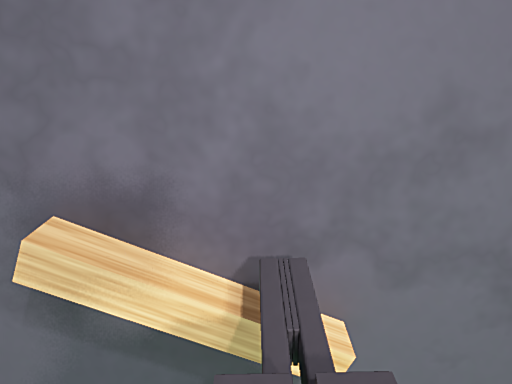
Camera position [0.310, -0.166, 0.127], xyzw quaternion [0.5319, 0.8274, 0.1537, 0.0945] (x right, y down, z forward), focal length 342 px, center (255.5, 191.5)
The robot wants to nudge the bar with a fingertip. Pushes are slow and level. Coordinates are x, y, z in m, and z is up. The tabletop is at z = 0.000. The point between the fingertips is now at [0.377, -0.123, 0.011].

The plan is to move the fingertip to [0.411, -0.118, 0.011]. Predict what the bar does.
It slides, and turns clockwise by about 20° (seen from above).

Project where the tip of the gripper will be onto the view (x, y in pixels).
[258, 337]

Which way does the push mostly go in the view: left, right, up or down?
down

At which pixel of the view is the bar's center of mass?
[197, 304]
